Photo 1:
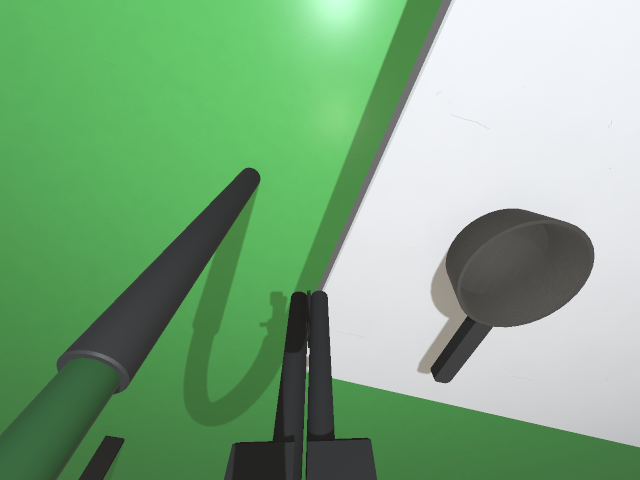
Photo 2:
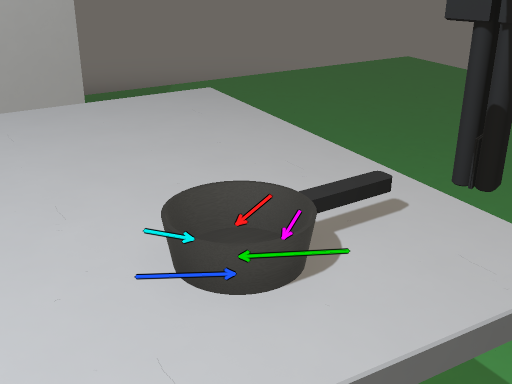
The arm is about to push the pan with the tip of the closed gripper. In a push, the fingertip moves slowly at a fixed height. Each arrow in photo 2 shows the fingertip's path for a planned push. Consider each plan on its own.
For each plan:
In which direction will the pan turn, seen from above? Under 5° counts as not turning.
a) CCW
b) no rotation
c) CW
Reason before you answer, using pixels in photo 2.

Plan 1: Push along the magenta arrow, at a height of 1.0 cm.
Center of mass: [247, 238]
Path: [299, 211] to [283, 237]
Looking along the push, its line passes 2.4 cm left of the center of mass.
Pushing on the left turns it clockwise.
Answer: c

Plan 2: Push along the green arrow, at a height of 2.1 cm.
Center of mass: [247, 238]
Path: [347, 250] to [240, 256]
Looking along the push, its line passes 3.8 cm left of the center of mass.
Pushing on the left turns it clockwise.
Answer: c
